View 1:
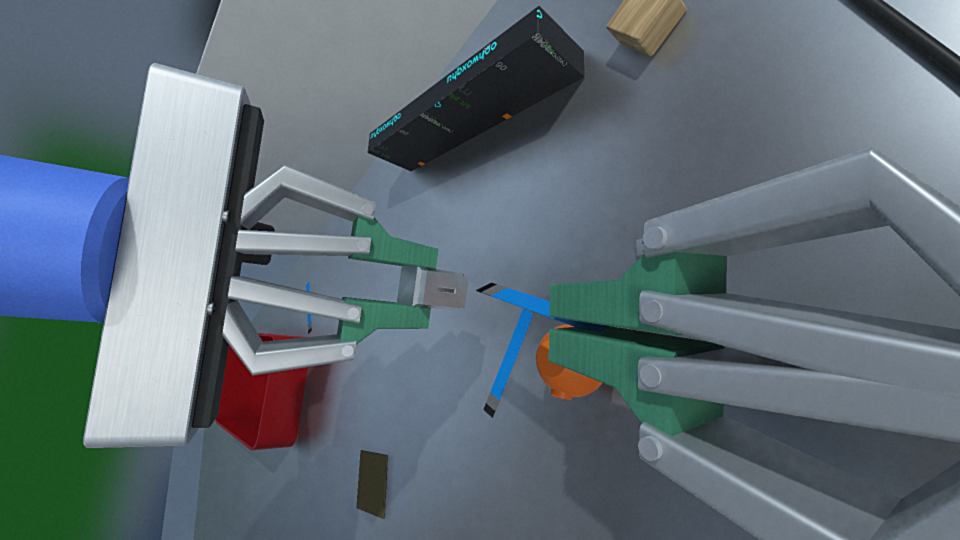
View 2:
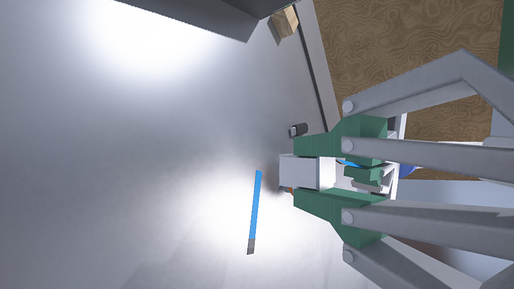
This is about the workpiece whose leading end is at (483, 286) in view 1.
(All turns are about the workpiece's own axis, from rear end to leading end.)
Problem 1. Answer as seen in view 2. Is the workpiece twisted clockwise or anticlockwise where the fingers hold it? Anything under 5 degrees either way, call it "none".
Clockwise
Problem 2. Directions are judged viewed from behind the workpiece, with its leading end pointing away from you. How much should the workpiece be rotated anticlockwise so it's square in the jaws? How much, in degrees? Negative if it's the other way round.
-23
